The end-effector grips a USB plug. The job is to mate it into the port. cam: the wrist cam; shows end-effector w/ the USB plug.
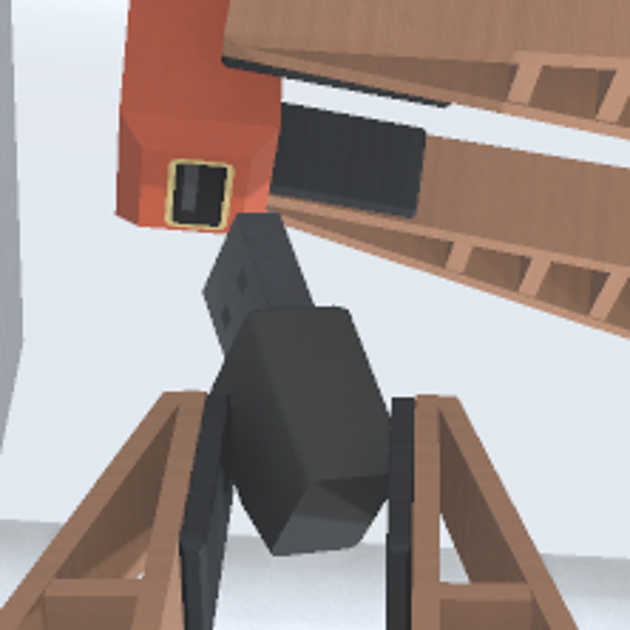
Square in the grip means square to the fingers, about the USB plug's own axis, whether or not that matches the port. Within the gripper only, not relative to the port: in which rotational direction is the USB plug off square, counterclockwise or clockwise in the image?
Clockwise

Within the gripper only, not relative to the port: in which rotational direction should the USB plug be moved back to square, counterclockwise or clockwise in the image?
Counterclockwise

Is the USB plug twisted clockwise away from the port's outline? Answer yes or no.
Yes

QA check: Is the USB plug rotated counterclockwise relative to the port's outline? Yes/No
No

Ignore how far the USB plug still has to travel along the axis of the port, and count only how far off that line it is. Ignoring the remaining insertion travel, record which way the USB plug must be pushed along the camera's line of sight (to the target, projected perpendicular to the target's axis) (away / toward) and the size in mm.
Away, 10 mm

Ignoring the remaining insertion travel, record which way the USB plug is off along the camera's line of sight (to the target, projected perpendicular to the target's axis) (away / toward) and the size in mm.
Toward, 10 mm

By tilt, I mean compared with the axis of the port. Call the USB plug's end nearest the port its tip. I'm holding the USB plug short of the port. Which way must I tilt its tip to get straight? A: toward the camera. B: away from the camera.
A

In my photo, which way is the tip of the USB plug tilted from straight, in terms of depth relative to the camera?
Away from the camera

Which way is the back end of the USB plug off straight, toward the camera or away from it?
Toward the camera, by 9.8°.

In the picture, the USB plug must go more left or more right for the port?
More left

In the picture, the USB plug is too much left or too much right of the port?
Too much right

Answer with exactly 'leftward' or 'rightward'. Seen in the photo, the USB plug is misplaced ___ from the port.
rightward

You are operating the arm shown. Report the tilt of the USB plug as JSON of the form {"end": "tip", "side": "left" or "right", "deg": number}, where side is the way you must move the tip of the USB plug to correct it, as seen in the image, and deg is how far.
{"end": "tip", "side": "right", "deg": 18.5}

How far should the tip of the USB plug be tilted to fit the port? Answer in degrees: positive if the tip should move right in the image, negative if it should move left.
+18.5°

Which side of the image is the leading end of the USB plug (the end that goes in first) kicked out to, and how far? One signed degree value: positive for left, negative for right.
18.5°
